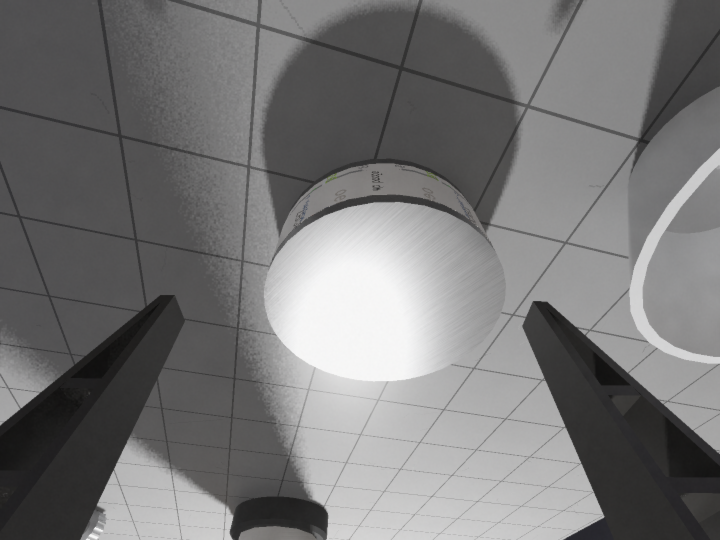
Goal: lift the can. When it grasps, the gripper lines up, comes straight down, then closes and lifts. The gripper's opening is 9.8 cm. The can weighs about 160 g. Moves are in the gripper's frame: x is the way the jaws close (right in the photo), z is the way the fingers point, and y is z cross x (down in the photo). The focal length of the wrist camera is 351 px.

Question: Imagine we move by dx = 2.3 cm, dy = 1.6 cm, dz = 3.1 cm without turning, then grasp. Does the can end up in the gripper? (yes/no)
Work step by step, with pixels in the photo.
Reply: Open fingertips: [287, 283] and [543, 287]
Their height above the table: 2.4 cm
Way in: a finger hits the can at [283, 313].
Answer: no

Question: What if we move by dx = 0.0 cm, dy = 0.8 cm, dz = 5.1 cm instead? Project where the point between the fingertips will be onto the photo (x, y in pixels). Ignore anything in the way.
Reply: [356, 238]

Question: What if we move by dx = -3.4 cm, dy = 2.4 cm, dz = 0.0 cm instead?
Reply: [248, 362]
